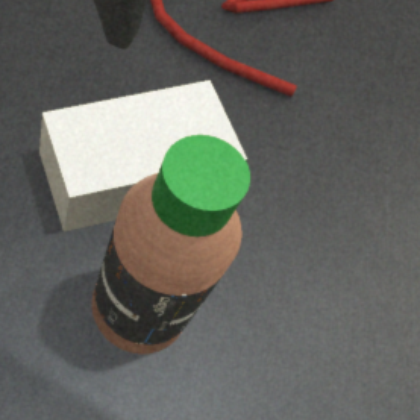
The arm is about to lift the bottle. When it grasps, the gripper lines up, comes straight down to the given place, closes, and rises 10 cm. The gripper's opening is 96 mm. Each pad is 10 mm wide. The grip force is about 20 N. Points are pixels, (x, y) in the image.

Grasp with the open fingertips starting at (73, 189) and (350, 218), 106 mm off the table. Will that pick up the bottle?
Yes
